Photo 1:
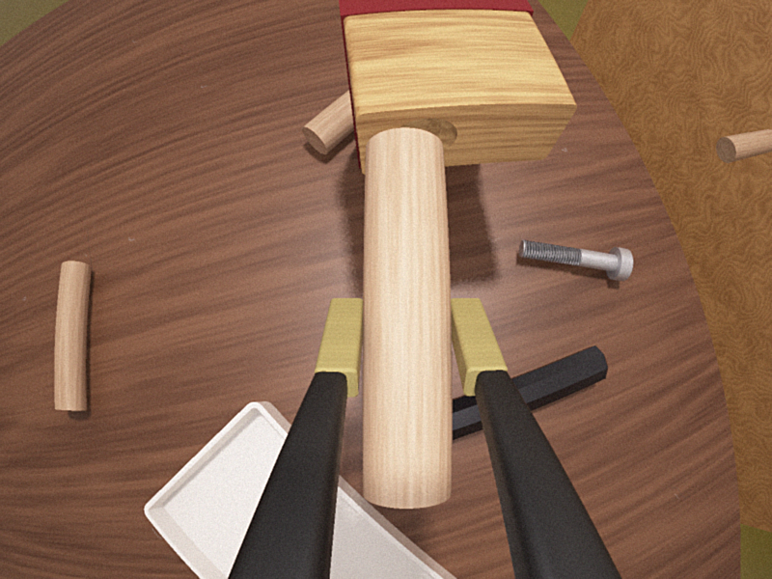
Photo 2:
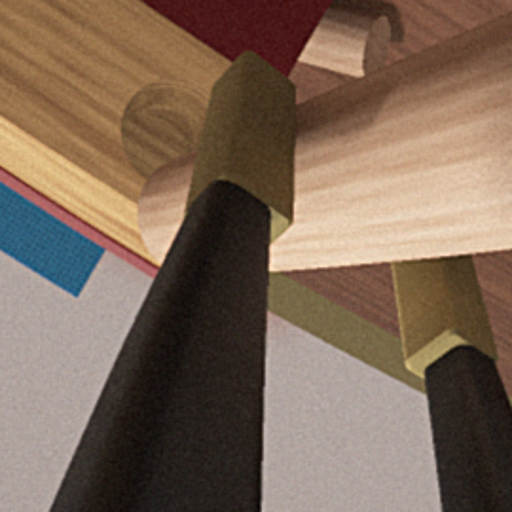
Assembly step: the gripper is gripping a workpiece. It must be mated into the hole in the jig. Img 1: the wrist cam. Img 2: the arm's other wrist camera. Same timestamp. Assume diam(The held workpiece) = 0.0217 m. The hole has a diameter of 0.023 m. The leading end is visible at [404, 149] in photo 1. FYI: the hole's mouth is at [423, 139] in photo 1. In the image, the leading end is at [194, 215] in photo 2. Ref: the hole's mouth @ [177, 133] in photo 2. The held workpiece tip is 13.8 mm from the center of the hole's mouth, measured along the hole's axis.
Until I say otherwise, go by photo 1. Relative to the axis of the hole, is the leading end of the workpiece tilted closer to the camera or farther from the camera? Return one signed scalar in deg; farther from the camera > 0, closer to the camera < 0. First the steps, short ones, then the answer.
If it were straight, the workpiece would be seen about 57° from end-on
It's seen about 59° from end-on
Its back end leans 59 - 57 = 2° farther from the camera, so its leading end points closer to the camera
Answer: -2
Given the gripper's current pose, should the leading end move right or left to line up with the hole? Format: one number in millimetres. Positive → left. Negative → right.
-6.3
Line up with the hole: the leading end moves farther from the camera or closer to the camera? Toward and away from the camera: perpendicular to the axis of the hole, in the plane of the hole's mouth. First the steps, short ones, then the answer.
Photo 1: leading end at [404, 149], hole at [423, 139]
Photo 2: leading end at [194, 215], hole at [177, 133]
Let g be the gap along the axis, d the offset away from photo 1's camera, and s the offset to the right in photo 1
s ≈ -6.3 mm
In photo 1 it looks 1.7 mm out along the axis: 0.83 g + 0.56 d + 0.02 s = 1.7
In photo 2 it looks -8.0 mm out along the axis: 0.32 g + 0.87 d - 0.38 s = -8.0
Solving: g = 13.6 mm, d = -17.0 mm
Answer: Farther
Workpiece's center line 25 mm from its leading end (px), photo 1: [406, 232]
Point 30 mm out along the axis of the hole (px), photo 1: [440, 220]
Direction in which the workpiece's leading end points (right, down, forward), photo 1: [0.00, -0.98, 0.19]
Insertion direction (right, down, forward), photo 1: [-0.14, -0.96, 0.24]
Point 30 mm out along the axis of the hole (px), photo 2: [219, 92]
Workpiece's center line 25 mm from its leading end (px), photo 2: [259, 199]
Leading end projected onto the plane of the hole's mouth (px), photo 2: [177, 224]
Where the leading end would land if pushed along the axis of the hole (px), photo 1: [397, 112]
